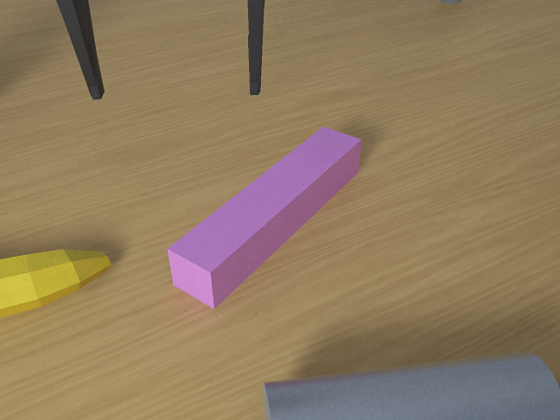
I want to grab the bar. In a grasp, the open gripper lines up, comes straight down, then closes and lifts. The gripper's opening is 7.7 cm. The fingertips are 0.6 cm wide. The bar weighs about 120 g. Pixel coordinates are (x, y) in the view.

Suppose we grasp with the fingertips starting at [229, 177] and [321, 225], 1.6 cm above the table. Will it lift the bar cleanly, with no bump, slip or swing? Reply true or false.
true
